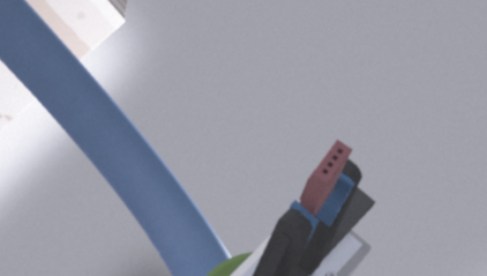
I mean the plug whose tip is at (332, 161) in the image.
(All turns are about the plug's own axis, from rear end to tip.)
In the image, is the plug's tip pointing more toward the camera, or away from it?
Toward
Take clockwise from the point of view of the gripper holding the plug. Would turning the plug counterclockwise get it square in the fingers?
Yes
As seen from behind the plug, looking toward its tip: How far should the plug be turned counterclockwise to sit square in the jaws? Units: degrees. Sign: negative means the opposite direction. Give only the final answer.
8
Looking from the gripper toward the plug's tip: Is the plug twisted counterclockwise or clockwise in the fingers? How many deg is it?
Clockwise, 8°
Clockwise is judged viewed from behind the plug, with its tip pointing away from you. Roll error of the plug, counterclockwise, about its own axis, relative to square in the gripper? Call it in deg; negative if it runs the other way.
-8
